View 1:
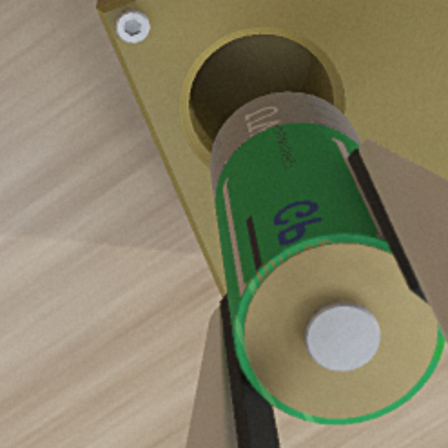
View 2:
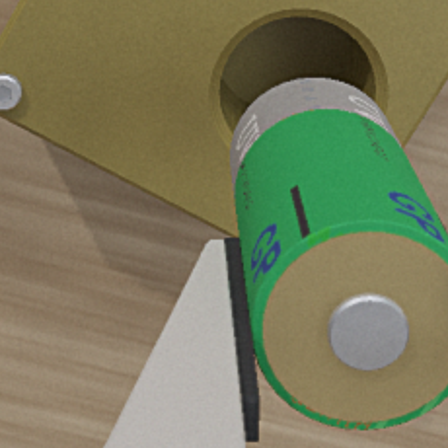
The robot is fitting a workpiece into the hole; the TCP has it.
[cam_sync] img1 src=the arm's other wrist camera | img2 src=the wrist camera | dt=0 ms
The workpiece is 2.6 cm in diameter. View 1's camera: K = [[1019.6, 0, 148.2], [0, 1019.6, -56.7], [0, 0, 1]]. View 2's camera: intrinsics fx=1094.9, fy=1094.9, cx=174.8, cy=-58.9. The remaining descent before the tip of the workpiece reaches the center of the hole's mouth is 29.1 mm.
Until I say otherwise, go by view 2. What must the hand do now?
It's lined up and straight, so slide it straight in.
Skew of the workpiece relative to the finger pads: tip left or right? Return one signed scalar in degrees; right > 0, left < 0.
0
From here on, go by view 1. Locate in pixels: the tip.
(286, 164)
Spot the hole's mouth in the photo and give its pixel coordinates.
(262, 107)
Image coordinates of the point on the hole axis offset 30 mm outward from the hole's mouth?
(282, 170)
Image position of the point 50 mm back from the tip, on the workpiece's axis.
(340, 332)
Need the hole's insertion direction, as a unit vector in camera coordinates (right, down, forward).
[0.00, -0.20, 0.98]
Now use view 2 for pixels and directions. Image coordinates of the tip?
(312, 155)
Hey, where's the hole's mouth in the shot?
(298, 95)
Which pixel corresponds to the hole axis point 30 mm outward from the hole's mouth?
(319, 159)
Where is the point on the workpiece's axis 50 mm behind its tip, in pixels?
(366, 329)
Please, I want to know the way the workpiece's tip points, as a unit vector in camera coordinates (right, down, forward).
[0.00, -0.20, 0.98]
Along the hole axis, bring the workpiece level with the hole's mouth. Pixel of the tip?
(293, 94)
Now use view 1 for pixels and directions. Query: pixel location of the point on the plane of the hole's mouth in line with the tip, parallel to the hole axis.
(266, 104)
